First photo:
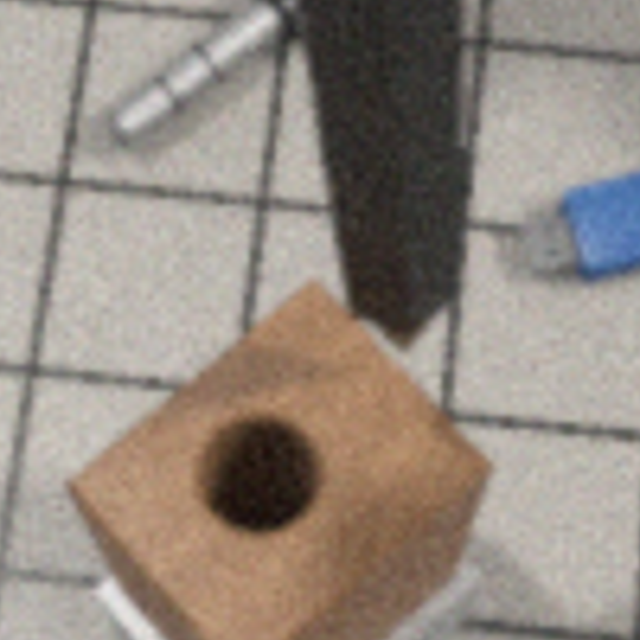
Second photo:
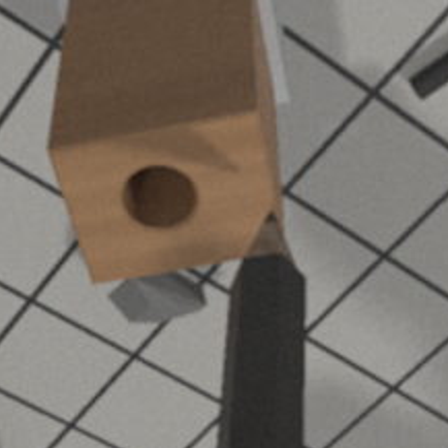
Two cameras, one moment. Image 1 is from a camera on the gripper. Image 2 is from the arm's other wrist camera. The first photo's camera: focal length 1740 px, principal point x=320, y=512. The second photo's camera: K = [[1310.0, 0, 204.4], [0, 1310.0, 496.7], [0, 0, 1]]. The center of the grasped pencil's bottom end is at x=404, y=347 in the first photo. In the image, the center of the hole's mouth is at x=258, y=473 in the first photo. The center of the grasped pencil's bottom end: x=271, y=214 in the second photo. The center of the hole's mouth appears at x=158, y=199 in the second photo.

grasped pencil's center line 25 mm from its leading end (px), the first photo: x=395, y=236
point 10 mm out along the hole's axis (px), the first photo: x=254, y=441
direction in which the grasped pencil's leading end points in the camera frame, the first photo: [0.07, 0.25, 0.96]
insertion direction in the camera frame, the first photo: [0.00, 0.26, 0.97]
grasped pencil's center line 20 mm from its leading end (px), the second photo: x=267, y=296
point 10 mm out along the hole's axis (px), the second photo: x=157, y=239
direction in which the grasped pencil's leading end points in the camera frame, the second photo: [0.06, -0.71, 0.70]
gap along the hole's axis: 6.9 mm
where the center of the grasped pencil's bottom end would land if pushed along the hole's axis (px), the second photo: x=269, y=187
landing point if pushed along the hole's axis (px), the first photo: x=400, y=372

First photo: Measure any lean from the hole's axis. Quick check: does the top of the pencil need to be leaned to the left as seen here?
No.

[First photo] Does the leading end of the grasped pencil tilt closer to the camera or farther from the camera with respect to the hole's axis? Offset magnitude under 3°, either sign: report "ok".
ok

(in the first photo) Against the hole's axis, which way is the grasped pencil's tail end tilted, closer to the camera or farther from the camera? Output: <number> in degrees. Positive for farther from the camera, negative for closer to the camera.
-0.3

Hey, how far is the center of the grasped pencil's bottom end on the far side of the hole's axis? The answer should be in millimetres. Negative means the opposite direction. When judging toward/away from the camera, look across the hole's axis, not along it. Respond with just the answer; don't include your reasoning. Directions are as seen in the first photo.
+10.3

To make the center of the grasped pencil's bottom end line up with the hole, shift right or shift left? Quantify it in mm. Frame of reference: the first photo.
13.3 mm left

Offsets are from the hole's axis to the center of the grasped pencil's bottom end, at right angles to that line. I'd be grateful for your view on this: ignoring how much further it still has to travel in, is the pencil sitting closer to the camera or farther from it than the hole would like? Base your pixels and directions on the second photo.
closer

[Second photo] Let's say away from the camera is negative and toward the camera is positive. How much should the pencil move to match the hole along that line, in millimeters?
-1.8 mm
